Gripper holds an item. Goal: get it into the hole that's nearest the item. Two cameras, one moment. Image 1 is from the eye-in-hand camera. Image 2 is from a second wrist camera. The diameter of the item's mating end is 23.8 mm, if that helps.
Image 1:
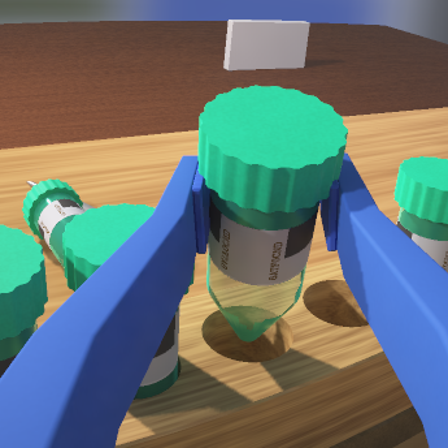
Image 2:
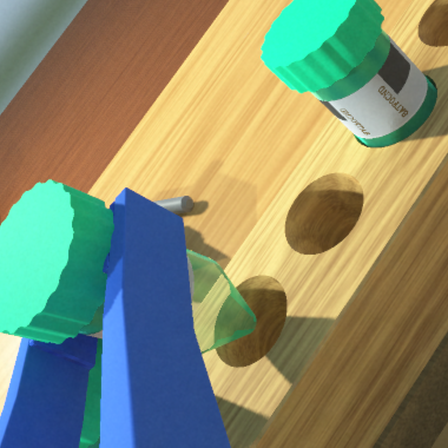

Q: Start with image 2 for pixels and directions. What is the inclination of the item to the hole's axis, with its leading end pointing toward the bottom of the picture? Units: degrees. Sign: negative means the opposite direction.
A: -10
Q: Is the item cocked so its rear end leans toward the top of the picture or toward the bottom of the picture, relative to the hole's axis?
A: down
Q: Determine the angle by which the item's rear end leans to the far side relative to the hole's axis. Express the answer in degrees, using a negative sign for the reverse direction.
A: -12
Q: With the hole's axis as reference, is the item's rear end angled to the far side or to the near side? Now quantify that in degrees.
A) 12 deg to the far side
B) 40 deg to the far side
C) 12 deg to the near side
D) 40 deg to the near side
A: C
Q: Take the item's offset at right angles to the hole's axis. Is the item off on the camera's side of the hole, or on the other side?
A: the camera's side
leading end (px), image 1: (247,333)
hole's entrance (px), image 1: (247,332)
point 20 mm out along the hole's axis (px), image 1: (254,272)
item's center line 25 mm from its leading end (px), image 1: (255,272)
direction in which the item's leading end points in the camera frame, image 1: [-0.11, 0.82, 0.56]
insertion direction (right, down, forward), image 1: [-0.12, 0.94, 0.32]
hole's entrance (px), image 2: (248,319)
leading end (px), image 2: (247,322)
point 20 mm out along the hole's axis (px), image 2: (196,284)
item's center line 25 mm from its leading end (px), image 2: (181,301)
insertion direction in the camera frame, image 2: [0.72, 0.57, 0.40]
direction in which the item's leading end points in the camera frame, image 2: [0.70, 0.39, 0.59]
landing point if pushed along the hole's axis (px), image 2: (249,324)
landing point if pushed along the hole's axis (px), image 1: (247,335)
